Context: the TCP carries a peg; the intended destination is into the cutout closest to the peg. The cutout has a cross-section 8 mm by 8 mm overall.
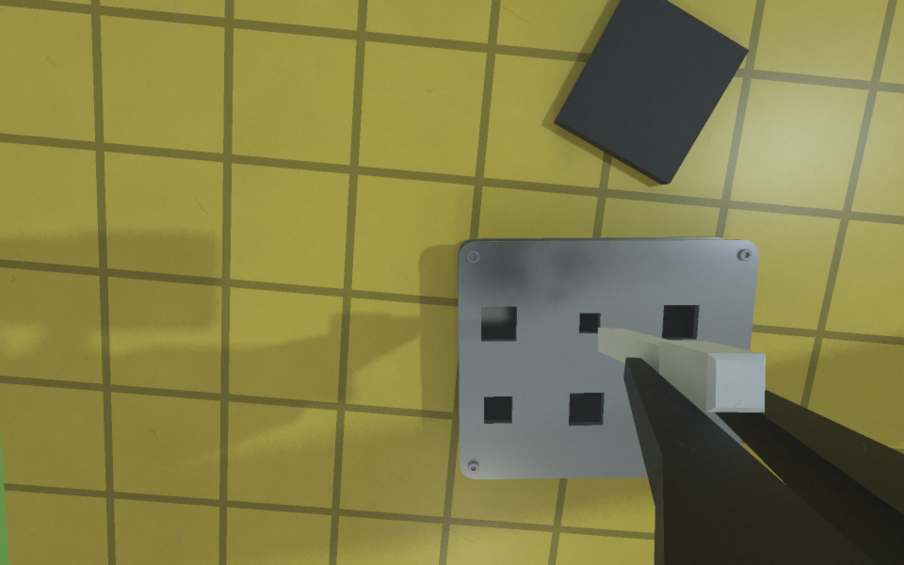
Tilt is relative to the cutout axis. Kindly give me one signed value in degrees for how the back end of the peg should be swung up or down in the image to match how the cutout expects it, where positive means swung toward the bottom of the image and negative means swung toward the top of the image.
+9°
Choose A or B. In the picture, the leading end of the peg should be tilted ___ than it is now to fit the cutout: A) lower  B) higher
B
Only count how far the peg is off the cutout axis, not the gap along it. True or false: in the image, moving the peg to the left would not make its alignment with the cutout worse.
False
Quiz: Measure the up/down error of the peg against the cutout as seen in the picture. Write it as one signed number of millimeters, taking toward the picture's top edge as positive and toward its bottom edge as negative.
+4 mm
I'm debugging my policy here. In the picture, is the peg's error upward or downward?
Upward
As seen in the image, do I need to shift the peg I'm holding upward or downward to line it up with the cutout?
downward
